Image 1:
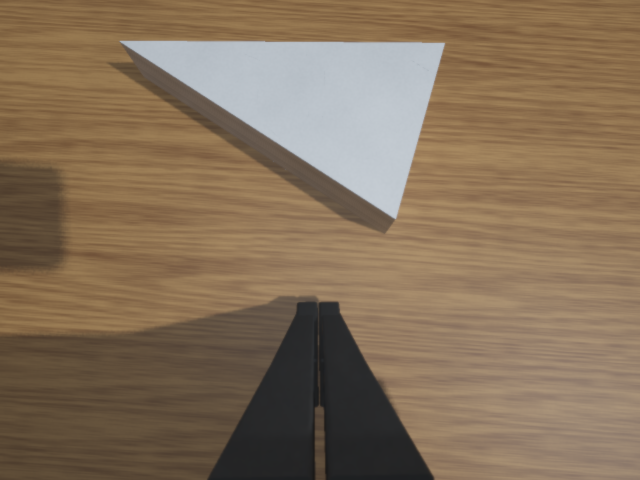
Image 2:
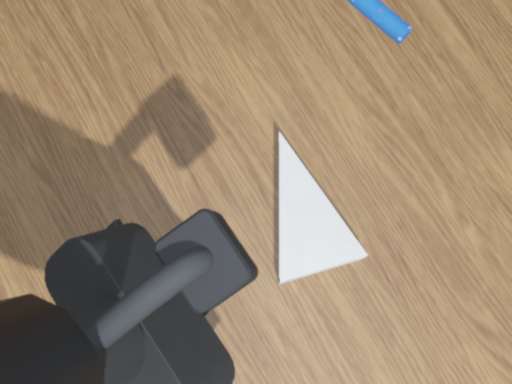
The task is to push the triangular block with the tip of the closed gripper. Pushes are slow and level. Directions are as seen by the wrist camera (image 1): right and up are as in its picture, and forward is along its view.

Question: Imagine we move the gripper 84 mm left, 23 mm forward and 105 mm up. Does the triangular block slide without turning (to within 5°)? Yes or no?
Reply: Yes

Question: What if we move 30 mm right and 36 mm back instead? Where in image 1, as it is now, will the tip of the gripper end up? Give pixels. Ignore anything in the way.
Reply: (450, 355)

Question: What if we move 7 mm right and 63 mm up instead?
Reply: (341, 123)

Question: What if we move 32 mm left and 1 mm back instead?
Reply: (215, 323)
